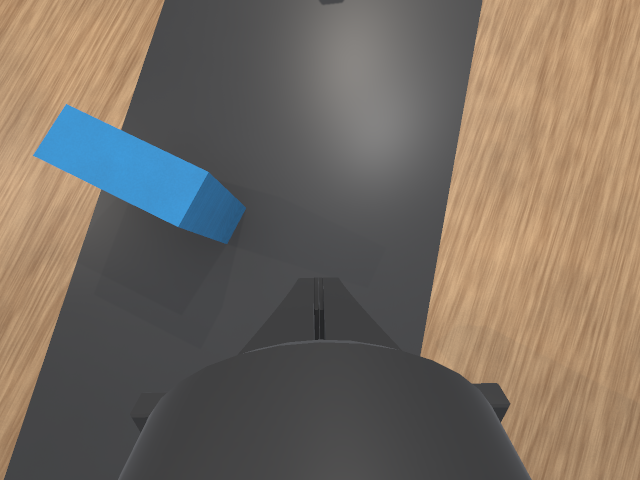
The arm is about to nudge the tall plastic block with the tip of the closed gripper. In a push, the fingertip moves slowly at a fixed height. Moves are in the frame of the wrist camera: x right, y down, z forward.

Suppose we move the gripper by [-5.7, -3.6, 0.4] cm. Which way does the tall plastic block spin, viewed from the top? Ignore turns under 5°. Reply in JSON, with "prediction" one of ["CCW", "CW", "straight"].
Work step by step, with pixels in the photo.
The push goes from [318, 293] to [185, 206].
In the photo, it goes mostly left.
The center of mass is at [161, 187]. Projected to the push's height, it's at [128, 168].
The push's line passes through the center of mass.
Pushing left, through the center of mass, slides it with almost no turn.
Answer: {"prediction": "straight"}

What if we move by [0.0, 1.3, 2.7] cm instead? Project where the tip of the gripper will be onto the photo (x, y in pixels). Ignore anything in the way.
[318, 308]

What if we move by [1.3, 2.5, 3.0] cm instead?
[345, 329]
